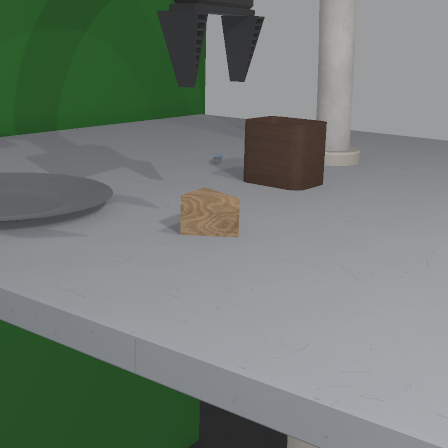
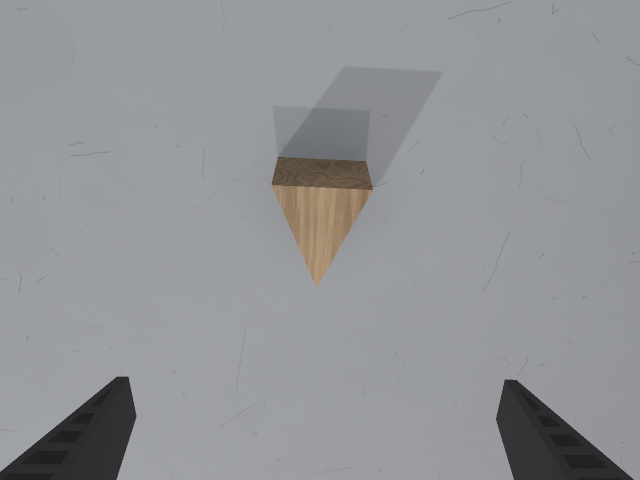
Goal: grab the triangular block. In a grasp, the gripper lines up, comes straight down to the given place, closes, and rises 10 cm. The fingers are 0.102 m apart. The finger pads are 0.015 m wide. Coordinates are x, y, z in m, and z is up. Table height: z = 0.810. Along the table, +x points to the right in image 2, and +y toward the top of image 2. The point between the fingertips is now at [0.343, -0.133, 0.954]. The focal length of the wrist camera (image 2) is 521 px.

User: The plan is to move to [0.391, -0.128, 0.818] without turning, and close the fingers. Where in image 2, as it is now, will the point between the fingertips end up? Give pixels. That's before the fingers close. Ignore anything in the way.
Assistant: [412, 195]

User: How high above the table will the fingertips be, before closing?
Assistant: 0.008 m

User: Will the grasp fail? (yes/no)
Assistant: yes
